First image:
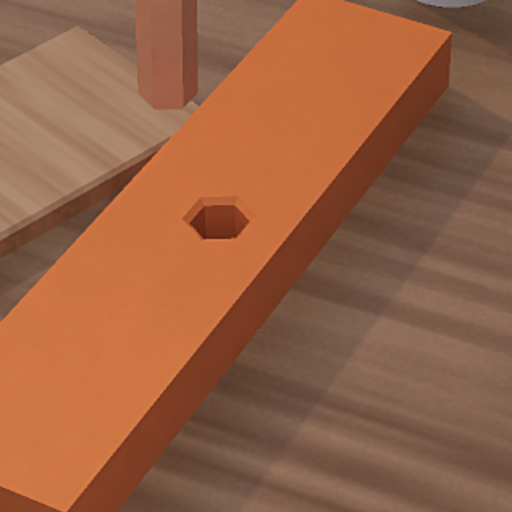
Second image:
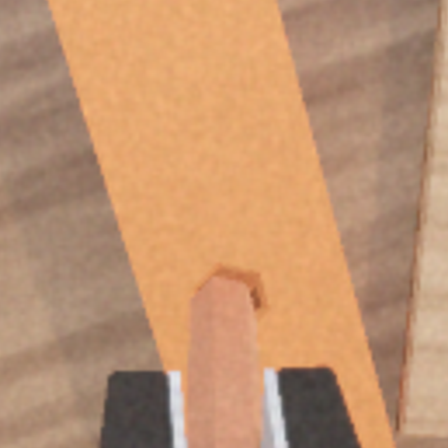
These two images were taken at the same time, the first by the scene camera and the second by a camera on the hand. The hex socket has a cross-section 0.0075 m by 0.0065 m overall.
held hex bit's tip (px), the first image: (168,95)
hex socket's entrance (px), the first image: (219,217)
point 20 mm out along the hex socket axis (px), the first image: (212,84)
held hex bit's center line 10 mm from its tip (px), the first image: (166,19)
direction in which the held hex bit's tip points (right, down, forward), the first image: [-0.04, 0.71, 0.70]
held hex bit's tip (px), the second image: (222,305)
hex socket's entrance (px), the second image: (229,300)
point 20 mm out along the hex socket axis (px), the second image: (235,370)
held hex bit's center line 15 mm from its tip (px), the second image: (224,369)
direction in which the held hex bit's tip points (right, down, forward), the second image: [0.04, -0.46, 0.88]
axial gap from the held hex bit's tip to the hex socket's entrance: 23.6 mm
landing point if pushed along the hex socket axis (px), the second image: (216,228)
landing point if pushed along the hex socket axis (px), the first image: (179,255)
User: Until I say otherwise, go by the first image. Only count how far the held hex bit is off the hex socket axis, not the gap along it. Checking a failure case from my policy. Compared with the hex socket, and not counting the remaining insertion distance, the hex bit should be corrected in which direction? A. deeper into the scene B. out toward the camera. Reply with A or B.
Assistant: A
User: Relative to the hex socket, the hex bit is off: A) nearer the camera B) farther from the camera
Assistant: A
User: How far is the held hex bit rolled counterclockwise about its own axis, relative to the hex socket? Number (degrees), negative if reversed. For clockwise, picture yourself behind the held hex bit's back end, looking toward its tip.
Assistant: 1
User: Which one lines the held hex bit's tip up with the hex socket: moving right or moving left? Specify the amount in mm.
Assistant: 5.1 mm right
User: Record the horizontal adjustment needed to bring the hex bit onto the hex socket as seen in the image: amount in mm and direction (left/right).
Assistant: 5.1 mm right
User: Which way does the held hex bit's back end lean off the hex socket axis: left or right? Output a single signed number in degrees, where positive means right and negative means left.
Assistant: 2
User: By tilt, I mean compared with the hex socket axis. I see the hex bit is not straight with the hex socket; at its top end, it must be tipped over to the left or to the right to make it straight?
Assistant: It must be tipped to the left.
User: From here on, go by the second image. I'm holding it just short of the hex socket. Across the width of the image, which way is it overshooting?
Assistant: To the left.
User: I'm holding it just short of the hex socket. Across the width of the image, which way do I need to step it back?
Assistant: To the right.
